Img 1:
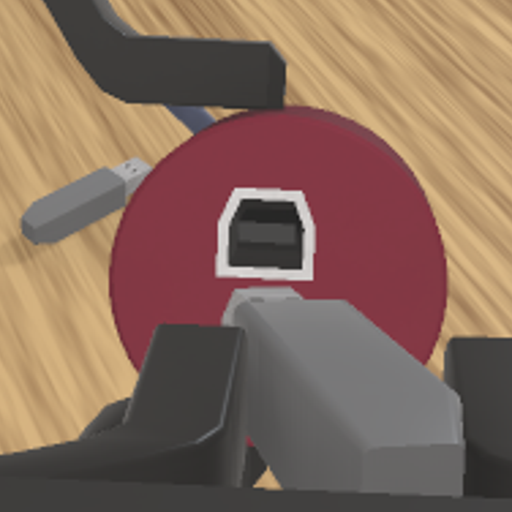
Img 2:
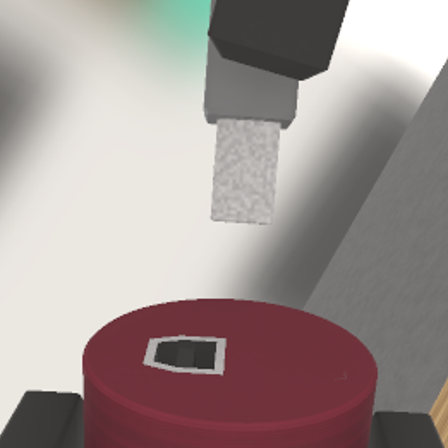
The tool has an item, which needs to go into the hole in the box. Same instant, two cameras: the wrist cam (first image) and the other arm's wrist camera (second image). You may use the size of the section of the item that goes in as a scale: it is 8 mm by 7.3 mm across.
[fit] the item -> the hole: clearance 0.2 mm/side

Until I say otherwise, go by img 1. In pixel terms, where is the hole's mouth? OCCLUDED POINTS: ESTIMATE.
(266, 234)
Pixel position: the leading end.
(261, 323)
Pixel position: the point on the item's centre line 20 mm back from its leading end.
(312, 381)
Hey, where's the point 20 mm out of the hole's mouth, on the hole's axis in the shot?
(252, 266)
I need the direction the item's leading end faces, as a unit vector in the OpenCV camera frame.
[-0.27, -0.17, 0.95]
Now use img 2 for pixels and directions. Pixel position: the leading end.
(240, 222)
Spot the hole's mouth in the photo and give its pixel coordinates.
(185, 353)
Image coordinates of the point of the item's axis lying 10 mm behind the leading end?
(247, 139)
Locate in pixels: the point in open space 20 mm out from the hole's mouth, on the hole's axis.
(190, 201)
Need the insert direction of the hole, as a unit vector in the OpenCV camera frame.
[-0.05, 0.92, 0.39]
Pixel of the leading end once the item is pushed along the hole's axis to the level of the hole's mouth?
(233, 353)
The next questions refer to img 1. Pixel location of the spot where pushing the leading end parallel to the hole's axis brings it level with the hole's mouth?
(272, 288)
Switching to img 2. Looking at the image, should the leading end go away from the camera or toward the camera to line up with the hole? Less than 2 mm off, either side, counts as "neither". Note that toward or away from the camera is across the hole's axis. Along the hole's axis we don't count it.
neither
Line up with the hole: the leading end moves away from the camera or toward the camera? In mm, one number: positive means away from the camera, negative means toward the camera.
-1
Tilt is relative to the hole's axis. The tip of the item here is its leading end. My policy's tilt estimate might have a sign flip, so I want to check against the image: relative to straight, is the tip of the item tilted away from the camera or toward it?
The tip is tilted toward the camera.
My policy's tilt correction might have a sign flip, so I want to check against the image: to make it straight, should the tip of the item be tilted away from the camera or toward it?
The tip should be tilted away from the camera.
